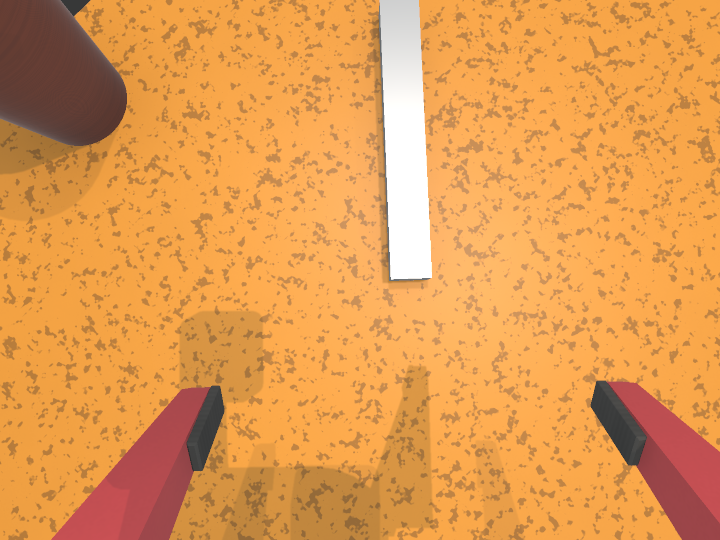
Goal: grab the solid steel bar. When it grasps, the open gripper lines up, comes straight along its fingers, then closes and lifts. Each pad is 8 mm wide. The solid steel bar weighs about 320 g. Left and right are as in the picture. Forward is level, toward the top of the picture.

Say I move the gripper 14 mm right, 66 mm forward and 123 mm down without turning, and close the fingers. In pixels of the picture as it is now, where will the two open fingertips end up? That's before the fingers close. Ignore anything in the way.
(326, 219) and (498, 216)

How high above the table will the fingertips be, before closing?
7 mm

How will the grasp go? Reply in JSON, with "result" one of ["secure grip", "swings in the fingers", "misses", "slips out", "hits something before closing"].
{"result": "secure grip"}

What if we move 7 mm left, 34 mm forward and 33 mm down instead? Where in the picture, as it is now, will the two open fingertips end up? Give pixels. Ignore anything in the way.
(234, 265) and (512, 261)

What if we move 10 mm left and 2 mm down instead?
(182, 396) and (545, 391)

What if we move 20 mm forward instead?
(225, 313) and (589, 308)

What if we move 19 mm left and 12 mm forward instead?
(142, 343) and (507, 338)
